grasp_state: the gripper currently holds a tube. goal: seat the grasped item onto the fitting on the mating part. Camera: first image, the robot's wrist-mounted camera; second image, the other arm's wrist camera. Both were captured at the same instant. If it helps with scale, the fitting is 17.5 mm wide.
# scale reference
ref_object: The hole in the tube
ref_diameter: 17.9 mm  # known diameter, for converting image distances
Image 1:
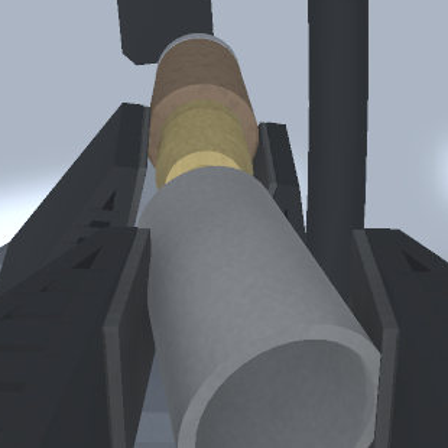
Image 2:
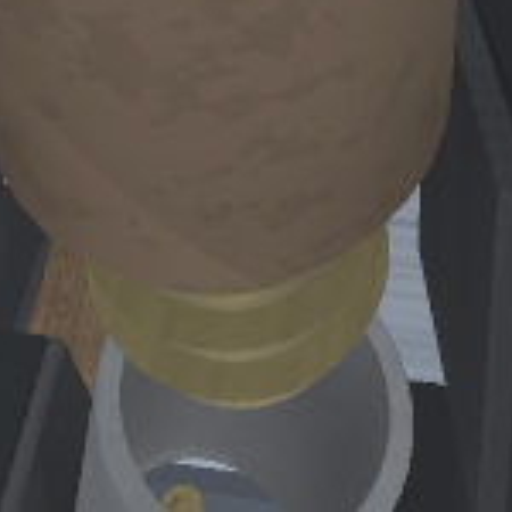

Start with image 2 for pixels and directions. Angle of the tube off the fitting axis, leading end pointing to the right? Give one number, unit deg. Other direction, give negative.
11
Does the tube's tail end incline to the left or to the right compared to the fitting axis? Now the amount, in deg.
left, 11°
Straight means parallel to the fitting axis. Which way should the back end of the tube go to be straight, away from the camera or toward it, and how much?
Toward the camera, 3 degrees.
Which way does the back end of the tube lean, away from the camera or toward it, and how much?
Away from the camera, 3 degrees.
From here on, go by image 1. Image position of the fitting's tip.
[205, 188]
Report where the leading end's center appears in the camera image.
[207, 230]
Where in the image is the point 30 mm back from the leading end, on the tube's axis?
[276, 391]
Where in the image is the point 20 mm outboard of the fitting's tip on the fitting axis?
[209, 257]
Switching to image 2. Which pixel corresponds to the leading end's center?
[255, 395]
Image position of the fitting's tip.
[242, 287]
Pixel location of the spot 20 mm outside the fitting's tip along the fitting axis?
[260, 441]
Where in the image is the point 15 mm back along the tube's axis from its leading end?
[226, 488]
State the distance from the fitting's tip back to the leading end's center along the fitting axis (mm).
13.5 mm
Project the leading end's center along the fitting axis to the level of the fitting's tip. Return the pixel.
[243, 286]
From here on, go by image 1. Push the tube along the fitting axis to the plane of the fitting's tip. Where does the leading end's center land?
[205, 187]
